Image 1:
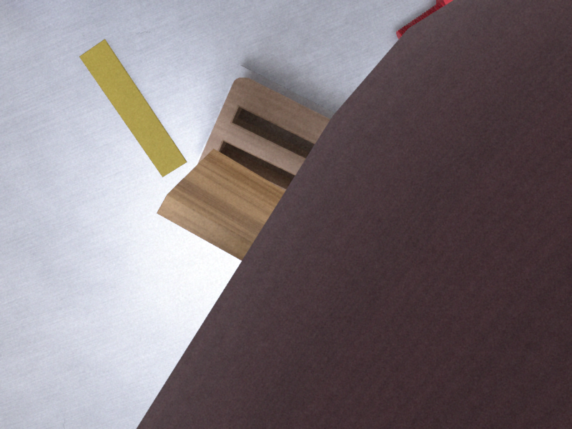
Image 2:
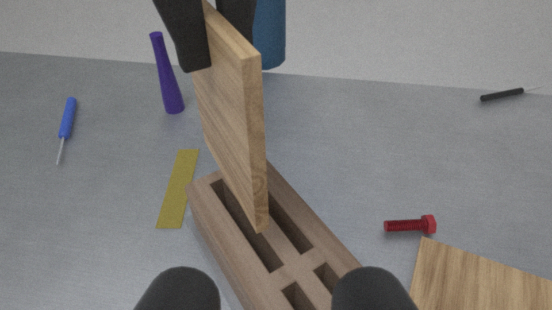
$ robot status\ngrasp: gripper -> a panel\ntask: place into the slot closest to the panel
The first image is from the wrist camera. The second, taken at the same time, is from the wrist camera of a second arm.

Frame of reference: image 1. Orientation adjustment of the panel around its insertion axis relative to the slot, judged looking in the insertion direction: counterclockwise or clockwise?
counterclockwise
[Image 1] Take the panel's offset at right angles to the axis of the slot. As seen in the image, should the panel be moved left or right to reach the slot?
Right
